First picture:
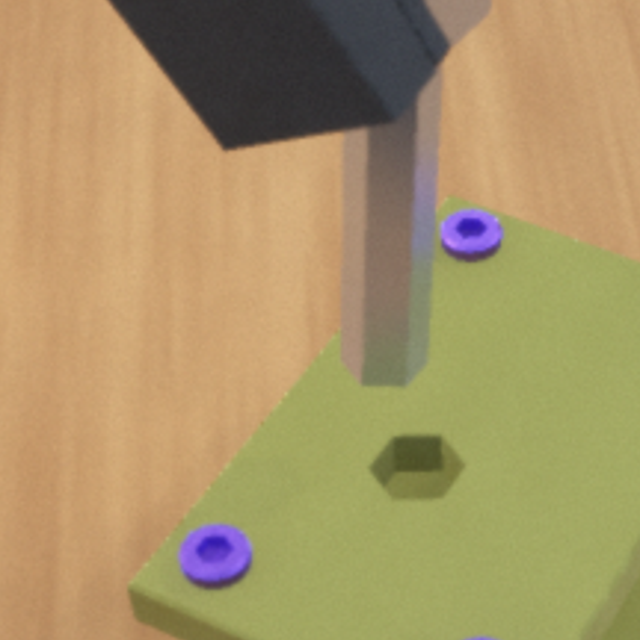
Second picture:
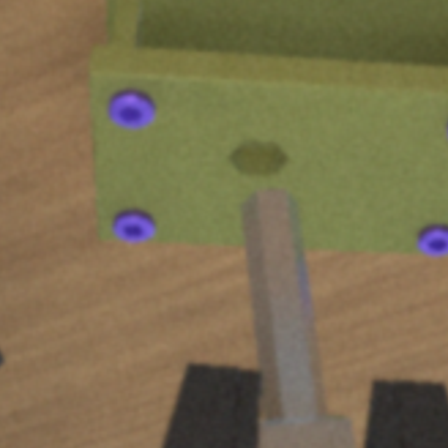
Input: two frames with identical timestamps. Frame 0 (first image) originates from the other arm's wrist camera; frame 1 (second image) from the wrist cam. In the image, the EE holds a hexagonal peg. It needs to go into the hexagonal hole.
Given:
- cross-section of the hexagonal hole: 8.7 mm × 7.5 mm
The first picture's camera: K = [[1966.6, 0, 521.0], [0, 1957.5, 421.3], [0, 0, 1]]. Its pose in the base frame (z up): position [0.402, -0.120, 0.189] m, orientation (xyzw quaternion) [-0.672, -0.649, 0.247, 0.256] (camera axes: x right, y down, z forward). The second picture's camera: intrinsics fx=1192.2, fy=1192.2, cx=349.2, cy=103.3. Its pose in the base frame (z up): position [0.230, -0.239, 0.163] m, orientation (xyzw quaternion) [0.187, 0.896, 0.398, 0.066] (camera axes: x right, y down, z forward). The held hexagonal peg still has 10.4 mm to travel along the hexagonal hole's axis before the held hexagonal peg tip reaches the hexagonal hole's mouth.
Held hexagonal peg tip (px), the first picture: (384, 363)
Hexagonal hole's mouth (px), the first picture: (417, 466)
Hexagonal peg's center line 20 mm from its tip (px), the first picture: (390, 173)
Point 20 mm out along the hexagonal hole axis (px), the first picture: (407, 307)
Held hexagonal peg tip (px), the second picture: (268, 203)
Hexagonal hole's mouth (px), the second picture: (258, 158)
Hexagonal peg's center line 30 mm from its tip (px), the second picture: (295, 413)
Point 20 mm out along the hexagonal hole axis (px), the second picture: (255, 279)
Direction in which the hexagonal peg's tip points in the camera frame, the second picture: [-0.15, -0.75, 0.64]
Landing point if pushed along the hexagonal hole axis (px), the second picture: (270, 142)
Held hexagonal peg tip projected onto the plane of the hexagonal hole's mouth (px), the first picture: (390, 442)
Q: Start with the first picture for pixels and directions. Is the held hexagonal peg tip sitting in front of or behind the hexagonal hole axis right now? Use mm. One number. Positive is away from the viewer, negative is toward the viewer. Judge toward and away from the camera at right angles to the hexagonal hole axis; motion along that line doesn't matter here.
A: 3.1
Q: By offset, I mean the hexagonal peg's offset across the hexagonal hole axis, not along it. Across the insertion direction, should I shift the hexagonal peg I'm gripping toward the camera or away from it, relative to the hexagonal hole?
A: I should shift it toward the camera.
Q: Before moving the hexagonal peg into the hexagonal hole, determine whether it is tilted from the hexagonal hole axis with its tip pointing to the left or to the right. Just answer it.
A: Left
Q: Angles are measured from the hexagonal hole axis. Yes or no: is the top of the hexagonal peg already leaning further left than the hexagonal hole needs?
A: no
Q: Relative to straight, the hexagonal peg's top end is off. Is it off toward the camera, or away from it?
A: away
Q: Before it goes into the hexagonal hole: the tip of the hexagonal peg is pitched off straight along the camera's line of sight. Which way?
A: Toward the lens
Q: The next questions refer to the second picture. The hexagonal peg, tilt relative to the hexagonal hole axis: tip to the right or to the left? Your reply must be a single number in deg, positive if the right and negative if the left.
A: -7
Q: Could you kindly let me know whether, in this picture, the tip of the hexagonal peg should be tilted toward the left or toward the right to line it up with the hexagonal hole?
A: The tip should be tilted toward the right.
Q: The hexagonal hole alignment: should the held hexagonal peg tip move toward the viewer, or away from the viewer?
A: Away
